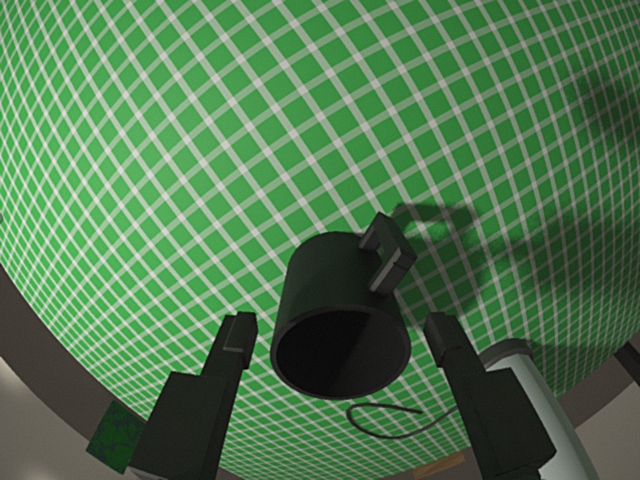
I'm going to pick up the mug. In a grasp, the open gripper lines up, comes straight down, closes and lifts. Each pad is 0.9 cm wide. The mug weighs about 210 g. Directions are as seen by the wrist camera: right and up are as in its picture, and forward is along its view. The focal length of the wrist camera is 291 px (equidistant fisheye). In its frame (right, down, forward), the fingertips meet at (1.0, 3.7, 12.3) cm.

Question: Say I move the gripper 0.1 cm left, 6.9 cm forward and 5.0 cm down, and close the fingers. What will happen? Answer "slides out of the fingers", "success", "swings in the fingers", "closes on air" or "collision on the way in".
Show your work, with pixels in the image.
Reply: Open fingertips: (279, 362) and (385, 362)
Their height above the table: 5.7 cm
Way in: clear.
The fingers overlap it by 3.2 cm from their tips.
They meet a corner or a slope.
That's too steep for friction to hold.
Answer: slides out of the fingers

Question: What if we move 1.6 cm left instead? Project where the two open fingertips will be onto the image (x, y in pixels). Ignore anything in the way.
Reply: (224, 320) and (391, 324)

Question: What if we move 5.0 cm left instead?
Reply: (159, 315) and (313, 325)
